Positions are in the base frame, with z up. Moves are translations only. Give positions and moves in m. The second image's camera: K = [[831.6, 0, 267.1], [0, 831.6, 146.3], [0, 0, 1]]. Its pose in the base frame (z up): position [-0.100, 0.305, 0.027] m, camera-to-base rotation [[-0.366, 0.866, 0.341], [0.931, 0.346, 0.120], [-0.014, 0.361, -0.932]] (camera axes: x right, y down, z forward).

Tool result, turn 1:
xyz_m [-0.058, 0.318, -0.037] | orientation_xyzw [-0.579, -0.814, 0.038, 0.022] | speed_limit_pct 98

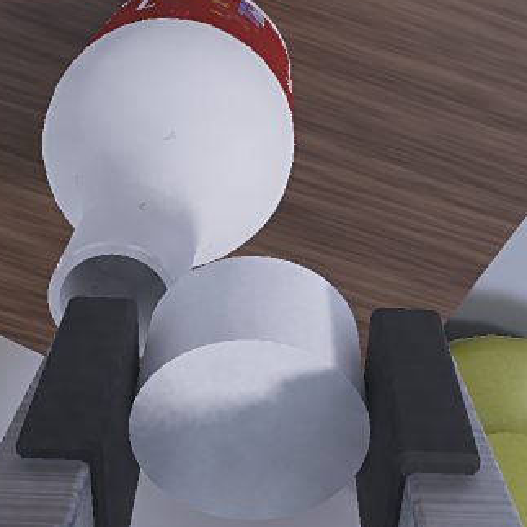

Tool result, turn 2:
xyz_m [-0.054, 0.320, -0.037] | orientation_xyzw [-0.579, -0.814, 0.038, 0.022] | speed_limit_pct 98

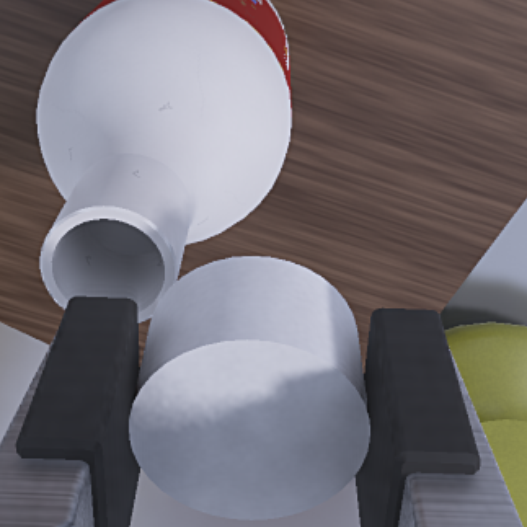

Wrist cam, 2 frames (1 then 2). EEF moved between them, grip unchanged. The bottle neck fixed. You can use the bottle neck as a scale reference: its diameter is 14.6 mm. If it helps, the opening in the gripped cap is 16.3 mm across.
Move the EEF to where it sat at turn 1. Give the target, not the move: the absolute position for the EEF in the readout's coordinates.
[-0.058, 0.318, -0.037]

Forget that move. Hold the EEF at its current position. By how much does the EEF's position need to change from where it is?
[0.000, 0.000, 0.000]
